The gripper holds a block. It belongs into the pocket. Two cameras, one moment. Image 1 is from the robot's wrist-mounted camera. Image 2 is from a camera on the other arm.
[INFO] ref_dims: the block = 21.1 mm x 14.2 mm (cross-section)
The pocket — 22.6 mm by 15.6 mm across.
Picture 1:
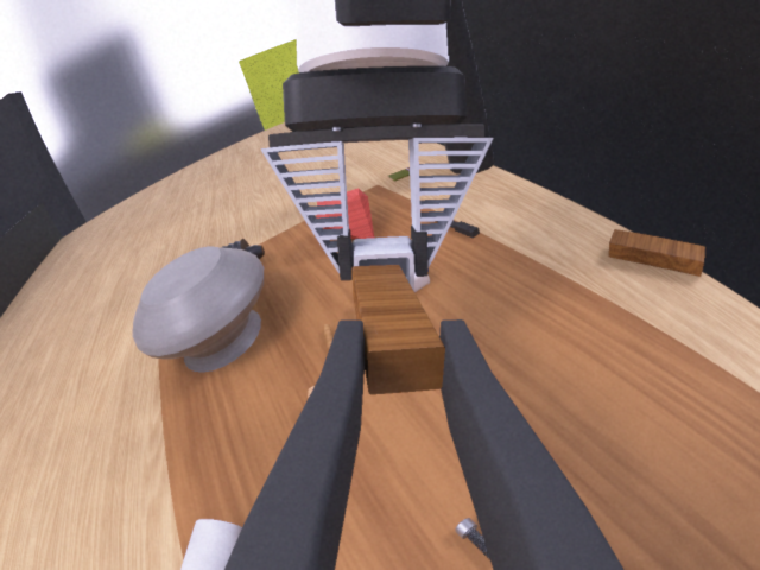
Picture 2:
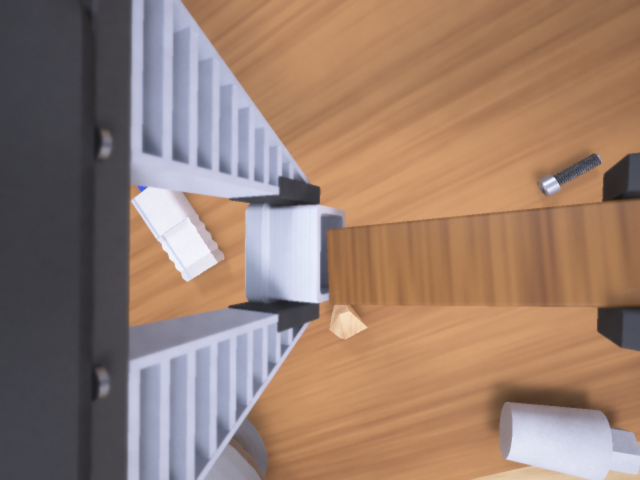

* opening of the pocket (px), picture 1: x=384, y=274
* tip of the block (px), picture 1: x=376, y=280
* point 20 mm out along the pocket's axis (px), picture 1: x=387, y=292
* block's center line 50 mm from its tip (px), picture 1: x=392, y=329
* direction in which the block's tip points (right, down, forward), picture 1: [-0.12, -0.33, 0.94]
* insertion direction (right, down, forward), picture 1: [-0.04, -0.36, 0.93]
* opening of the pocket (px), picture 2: x=332, y=253
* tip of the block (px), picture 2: x=338, y=266
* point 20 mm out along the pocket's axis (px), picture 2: x=400, y=254
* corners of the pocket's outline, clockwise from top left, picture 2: x=320, y=212, x=343, y=216, x=342, y=289, x=319, y=295
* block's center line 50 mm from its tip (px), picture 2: x=534, y=257
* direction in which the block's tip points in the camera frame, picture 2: [-0.88, 0.07, 0.47]
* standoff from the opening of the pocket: 0.12 cm
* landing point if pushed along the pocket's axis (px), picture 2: x=335, y=266
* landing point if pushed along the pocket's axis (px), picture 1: x=376, y=279

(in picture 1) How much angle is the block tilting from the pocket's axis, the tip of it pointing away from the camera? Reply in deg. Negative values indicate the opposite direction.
1

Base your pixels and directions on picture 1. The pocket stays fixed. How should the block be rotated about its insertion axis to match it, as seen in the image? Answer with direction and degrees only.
counterclockwise 3 degrees

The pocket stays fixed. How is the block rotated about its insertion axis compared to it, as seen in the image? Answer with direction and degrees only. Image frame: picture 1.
clockwise 3 degrees

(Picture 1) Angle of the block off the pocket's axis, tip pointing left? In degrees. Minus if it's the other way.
5

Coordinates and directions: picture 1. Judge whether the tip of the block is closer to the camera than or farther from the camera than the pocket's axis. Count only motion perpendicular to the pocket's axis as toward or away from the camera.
farther

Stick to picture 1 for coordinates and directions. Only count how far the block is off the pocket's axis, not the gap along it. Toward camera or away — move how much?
1.8 mm toward the camera.
